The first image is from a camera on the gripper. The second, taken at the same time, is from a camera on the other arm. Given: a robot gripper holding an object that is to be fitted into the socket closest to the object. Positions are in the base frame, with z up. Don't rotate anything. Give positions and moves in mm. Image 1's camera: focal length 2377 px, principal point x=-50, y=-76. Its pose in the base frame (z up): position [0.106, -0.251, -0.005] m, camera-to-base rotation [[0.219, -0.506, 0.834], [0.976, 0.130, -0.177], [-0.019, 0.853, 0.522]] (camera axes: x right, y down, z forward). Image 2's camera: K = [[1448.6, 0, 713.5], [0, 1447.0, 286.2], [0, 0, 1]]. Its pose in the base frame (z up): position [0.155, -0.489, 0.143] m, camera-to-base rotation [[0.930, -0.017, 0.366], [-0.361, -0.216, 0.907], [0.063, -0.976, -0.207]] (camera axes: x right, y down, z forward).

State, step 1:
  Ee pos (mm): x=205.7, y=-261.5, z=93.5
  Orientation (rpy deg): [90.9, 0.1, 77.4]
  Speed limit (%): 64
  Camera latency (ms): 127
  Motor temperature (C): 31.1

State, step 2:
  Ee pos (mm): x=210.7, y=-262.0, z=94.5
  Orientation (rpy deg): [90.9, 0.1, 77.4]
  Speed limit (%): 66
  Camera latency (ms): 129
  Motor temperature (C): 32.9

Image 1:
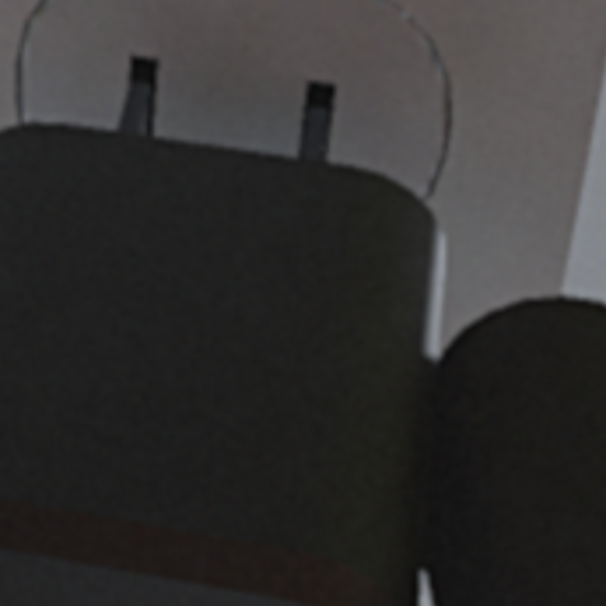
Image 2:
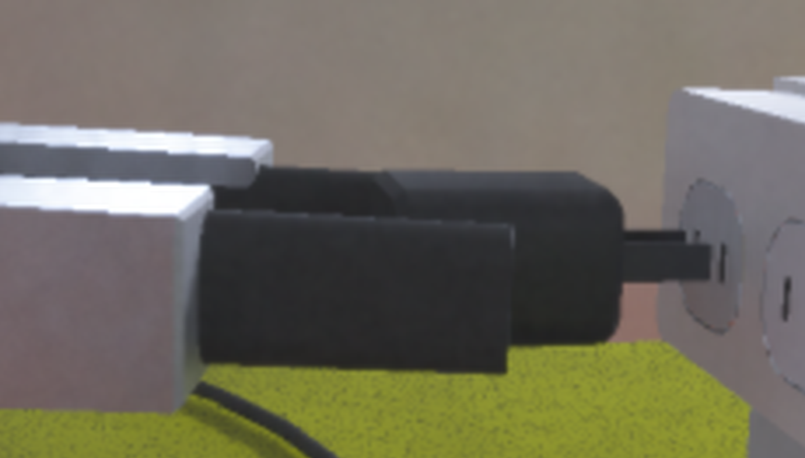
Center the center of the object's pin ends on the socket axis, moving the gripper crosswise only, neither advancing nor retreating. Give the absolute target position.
x=210.7, y=-262.1, z=94.3

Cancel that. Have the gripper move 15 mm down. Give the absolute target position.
x=210.7, y=-262.0, z=79.5

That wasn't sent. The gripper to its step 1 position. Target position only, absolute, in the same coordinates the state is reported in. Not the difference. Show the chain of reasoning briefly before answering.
Now at x=210.7, y=-262.0, z=94.5
Move by x=-5.0, y=0.5, z=-1.0
x: 210.7 - 5.0 = 205.7
y: -262.0 + 0.5 = -261.5
z: 94.5 - 1.0 = 93.5
=> x=205.7, y=-261.5, z=93.5
